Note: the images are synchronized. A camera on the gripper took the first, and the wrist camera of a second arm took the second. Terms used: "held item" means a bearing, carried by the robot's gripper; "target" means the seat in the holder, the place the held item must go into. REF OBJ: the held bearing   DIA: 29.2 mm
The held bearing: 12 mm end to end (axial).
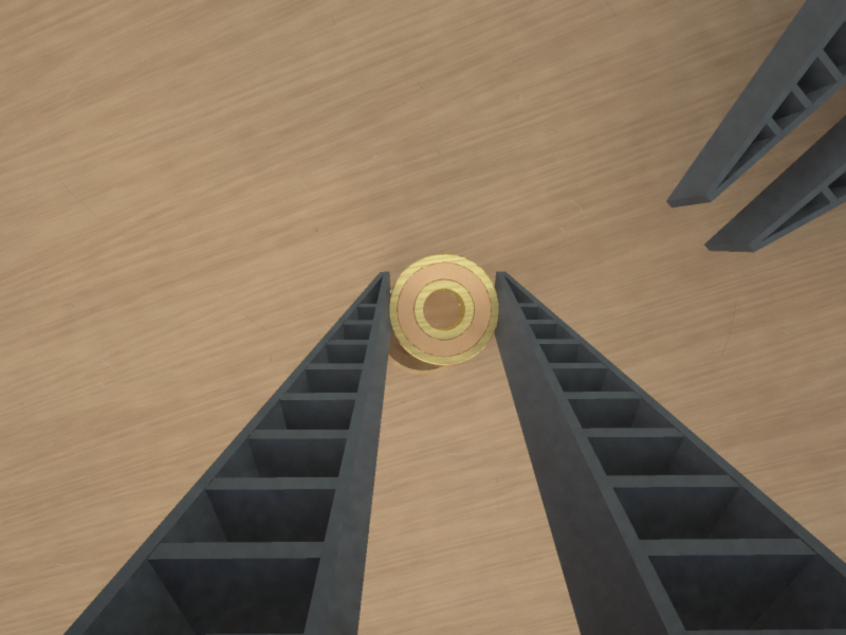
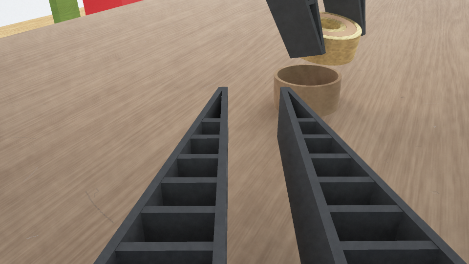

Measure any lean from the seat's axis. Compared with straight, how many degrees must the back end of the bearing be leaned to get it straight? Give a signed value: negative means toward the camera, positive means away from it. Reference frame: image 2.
+8°

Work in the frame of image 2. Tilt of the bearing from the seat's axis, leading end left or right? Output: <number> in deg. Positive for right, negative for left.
-9

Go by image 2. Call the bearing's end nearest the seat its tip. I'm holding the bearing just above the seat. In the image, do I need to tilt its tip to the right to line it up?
Yes

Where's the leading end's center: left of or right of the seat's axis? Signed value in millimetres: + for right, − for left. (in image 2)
5

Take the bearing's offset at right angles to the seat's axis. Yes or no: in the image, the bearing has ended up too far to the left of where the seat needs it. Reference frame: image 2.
No

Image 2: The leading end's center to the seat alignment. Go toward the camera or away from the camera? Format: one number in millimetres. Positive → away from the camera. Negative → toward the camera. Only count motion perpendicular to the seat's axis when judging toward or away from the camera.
11
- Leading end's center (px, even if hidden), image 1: [441, 309]
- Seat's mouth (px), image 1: [423, 329]
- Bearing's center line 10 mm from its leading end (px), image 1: [443, 309]
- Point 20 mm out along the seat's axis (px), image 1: [421, 347]
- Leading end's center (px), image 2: [321, 49]
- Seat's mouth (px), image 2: [307, 74]
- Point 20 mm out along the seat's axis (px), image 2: [310, 33]
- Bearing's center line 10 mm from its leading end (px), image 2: [326, 28]
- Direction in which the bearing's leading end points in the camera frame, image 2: [-0.09, 0.78, 0.62]
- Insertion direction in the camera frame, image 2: [0.03, 0.88, 0.47]
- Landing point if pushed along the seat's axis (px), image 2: [318, 82]
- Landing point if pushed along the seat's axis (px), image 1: [440, 299]

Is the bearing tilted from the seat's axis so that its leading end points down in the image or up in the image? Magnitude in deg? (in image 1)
Down, 12 degrees

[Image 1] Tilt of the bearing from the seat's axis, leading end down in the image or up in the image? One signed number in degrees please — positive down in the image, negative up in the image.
12

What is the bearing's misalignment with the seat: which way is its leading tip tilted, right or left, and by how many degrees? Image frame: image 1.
Left, 2 degrees

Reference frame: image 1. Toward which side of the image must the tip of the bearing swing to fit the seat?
Right

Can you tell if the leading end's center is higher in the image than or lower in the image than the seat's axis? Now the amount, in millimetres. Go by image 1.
Higher, 10 mm

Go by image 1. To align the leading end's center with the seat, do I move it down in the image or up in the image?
Down
